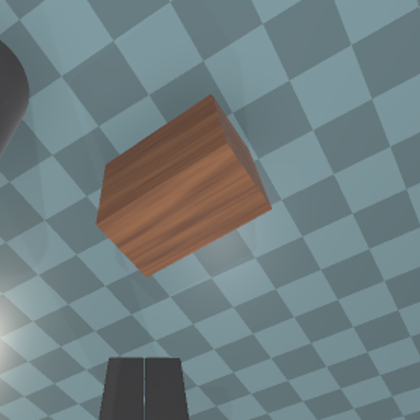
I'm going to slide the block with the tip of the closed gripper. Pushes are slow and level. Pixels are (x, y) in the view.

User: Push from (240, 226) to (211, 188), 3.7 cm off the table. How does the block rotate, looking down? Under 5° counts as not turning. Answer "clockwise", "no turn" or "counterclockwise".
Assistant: counterclockwise
